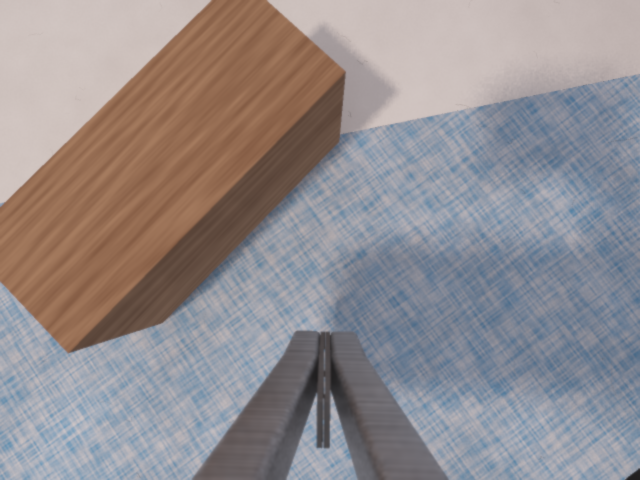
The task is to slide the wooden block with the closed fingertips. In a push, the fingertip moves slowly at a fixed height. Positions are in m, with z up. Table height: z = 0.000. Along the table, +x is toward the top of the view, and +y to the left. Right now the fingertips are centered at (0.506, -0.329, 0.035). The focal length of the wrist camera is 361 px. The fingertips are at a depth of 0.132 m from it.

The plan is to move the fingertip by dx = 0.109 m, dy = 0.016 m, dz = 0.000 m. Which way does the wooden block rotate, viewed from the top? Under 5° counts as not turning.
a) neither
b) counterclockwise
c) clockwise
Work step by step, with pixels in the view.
The push goes from (325, 348) to (283, 62).
In the view, it goes mostly up.
The center of mass is at (193, 180). Projected to the push's height, it's at (189, 178).
The push's line passes right of the center of mass.
Pushing up, right of the center of mass, turns it counterclockwise.
Answer: b

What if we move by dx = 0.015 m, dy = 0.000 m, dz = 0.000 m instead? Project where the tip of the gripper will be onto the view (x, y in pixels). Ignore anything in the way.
(324, 308)

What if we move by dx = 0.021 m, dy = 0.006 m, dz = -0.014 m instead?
(309, 289)

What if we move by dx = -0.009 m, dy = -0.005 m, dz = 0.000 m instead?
(338, 374)

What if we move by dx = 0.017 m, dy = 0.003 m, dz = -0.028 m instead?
(317, 295)
